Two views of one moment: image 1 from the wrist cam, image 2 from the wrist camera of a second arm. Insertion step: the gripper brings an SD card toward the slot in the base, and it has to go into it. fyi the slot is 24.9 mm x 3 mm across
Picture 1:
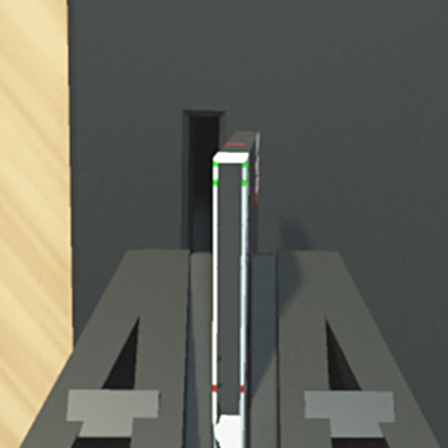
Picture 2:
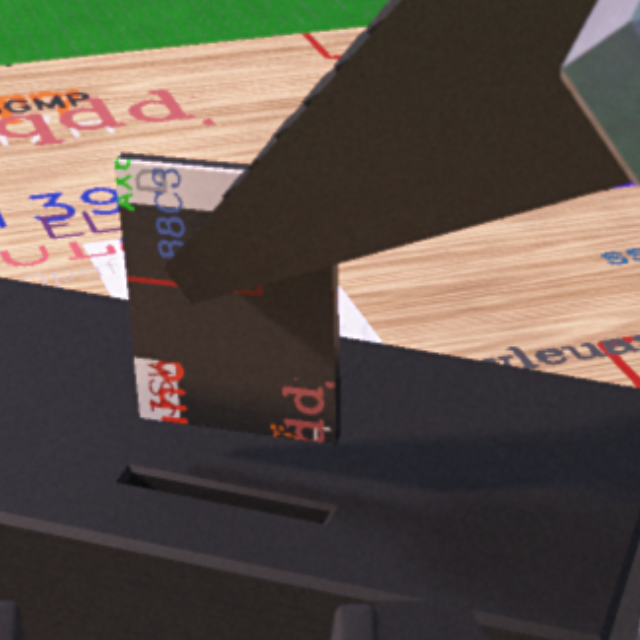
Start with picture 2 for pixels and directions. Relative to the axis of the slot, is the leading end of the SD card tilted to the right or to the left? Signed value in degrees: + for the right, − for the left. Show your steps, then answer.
Leading end at [239, 427]
30 mm back along its center line: [224, 183]
If it were straight, that would be at [240, 181]
The difference has a component of 16.0 px to the left
At about 9.49 px/mm, that's 16.0 / 9.49 = 1.7 mm
Its back end leans asin(1.7 / 30) = 3° that way, so its leading end points to the right
So: 3

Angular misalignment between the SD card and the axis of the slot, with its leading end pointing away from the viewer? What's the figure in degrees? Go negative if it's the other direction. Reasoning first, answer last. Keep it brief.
Leading end at [239, 427]
30 mm back along its center line: [224, 183]
If it were straight, that would be at [240, 181]
The difference has a component of 1.4 px toward the viewer
At about 3.99 px/mm, that's 1.4 / 3.99 = 0.4 mm
Its back end leans asin(0.4 / 30) = 1° that way, so its leading end points away from the viewer
So: 1

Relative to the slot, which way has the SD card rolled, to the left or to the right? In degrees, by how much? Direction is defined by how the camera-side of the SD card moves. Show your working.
Across its leading end, its midline runs from [143, 414] to [338, 440]
Matched to the slot, that would run from [144, 413] to [338, 441]
So it's rolled about 1° to the right
So: 1° right

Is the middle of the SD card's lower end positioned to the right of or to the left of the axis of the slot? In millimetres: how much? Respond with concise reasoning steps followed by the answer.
Leading end at [239, 427], slot at [225, 493]
Gap along the axis ≈ 6.5 mm
Pushed straight in, it lands at [239, 474]
Its miss has a component of 13.8 px to the right
Scale that way ≈ 8.47 px/mm
Offset = 13.8 / 8.47 = 1.6 mm
So: 1.6 mm right

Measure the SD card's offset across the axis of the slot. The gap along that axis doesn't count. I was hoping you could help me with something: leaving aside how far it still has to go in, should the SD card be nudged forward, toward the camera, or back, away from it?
forward
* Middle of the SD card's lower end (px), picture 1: [246, 260]
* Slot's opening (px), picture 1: [202, 243]
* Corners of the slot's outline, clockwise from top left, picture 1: [188, 116], [219, 117], [215, 363], [185, 362]
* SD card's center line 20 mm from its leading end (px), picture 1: [236, 301]
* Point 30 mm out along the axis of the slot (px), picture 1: [184, 322]
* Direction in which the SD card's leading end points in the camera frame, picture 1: [0.01, -0.23, 0.97]
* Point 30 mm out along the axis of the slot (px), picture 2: [225, 256]
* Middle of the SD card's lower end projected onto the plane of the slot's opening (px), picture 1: [246, 246]

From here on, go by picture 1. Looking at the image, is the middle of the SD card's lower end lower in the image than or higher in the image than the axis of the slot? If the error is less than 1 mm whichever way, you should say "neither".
neither

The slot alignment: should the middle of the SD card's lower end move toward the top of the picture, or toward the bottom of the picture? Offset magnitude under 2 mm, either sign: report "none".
none
